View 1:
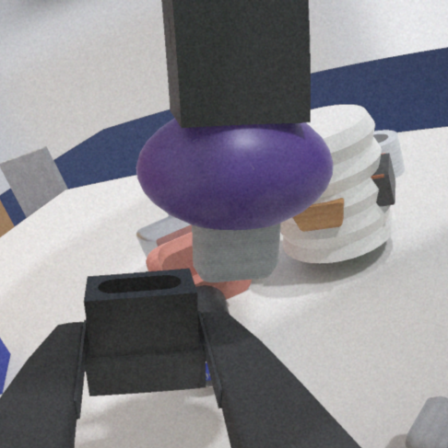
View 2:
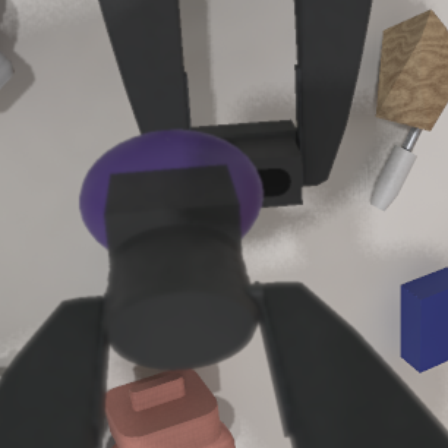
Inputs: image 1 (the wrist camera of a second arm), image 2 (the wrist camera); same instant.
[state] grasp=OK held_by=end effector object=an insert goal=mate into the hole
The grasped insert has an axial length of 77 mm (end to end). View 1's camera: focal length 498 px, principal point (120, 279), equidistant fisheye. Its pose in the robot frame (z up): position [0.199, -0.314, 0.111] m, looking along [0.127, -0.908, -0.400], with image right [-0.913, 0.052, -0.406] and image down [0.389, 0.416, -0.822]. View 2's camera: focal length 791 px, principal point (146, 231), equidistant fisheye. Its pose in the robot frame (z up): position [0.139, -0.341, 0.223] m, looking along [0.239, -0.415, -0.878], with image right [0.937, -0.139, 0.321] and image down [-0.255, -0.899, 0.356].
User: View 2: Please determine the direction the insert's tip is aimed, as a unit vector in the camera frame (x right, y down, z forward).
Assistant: [0.00, -0.36, 0.93]
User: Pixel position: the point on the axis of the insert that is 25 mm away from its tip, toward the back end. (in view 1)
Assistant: (236, 151)
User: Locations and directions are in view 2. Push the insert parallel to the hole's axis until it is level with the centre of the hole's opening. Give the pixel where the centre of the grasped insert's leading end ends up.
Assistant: (167, 160)
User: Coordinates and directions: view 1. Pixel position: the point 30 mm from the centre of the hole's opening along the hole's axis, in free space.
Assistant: (128, 145)
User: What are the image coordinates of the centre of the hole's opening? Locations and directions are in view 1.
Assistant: (139, 283)
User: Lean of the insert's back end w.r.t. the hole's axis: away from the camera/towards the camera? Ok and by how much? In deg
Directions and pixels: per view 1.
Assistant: 3° towards
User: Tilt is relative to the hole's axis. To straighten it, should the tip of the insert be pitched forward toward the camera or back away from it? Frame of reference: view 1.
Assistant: The tip should be pitched forward toward the camera.
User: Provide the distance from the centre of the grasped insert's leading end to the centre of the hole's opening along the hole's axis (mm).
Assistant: 4.1
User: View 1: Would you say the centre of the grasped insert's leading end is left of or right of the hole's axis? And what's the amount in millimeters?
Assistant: 20.2 mm right
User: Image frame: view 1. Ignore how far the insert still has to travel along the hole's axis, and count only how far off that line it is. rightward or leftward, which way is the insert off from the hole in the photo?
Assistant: rightward
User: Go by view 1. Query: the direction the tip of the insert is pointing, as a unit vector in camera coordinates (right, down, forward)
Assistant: [0.09, 0.88, 0.47]
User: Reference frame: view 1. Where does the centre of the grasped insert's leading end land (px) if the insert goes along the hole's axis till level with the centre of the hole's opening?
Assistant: (235, 292)
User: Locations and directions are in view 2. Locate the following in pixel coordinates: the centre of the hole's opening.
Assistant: (253, 184)
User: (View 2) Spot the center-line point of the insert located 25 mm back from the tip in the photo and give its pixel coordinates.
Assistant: (171, 203)
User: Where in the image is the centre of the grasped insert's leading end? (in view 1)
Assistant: (236, 273)
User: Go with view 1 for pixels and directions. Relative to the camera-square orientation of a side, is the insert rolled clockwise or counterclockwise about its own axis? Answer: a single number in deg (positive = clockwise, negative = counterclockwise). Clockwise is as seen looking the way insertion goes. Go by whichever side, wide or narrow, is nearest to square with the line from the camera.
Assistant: -13
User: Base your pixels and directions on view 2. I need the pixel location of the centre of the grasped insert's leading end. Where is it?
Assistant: (168, 166)
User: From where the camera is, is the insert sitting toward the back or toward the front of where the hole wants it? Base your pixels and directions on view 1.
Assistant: front
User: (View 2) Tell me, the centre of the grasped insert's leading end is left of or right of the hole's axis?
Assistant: left
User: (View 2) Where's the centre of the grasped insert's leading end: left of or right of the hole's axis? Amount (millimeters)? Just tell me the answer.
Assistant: 18.3 mm left
